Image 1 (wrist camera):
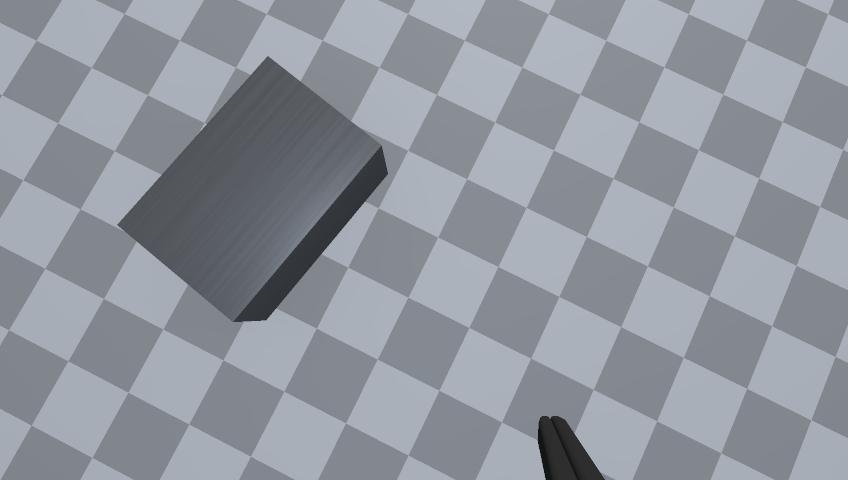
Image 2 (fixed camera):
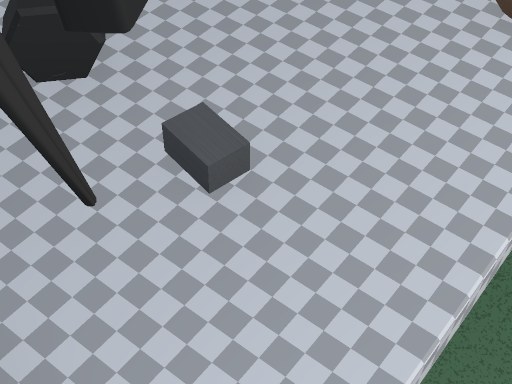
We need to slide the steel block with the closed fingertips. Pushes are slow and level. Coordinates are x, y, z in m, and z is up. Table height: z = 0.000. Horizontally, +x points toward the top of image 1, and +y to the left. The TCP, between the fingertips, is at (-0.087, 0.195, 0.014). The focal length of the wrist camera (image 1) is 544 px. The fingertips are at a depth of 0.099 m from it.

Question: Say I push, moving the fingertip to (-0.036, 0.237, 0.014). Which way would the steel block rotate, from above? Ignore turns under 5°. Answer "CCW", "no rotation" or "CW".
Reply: CCW
